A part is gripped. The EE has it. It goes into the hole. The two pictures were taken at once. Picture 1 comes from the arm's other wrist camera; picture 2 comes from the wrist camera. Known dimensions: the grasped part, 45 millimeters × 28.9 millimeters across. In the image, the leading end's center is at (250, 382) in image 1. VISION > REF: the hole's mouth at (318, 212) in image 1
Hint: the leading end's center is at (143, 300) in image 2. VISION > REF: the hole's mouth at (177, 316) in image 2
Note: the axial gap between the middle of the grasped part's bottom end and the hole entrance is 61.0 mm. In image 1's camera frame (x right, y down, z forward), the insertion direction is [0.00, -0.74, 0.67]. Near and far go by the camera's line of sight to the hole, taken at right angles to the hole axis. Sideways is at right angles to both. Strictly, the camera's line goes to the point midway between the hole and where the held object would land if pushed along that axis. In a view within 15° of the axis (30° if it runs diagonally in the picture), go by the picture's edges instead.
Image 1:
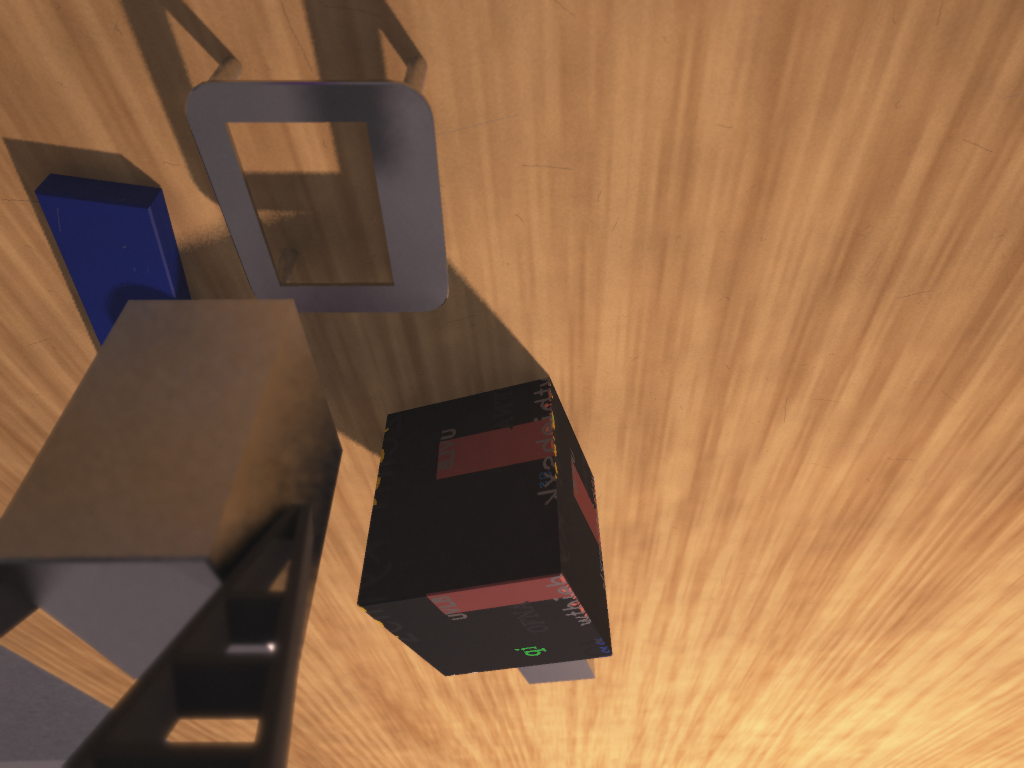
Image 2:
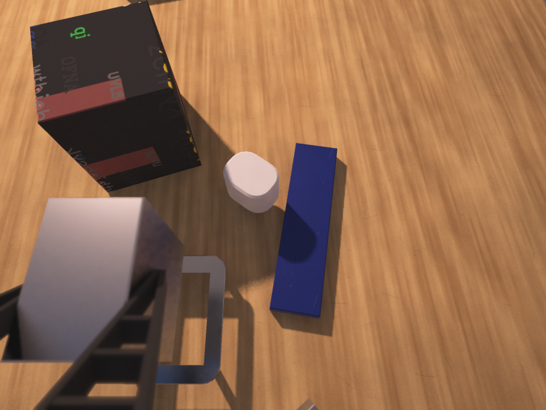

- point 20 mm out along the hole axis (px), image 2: (167, 312)
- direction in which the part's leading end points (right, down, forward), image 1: [-0.01, -0.74, 0.67]
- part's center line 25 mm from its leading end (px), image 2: (117, 288)
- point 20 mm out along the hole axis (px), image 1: (302, 259)

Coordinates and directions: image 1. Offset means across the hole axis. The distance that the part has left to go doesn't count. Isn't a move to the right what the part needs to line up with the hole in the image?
Yes
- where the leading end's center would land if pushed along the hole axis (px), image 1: (311, 212)
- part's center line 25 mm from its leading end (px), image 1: (213, 488)

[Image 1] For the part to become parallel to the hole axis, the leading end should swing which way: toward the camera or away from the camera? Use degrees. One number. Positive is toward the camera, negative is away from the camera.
0
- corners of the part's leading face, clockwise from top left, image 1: (133, 300), (291, 299), (340, 447), (217, 447)
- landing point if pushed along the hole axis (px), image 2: (180, 316)
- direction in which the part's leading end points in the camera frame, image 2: [0.01, 0.41, 0.91]
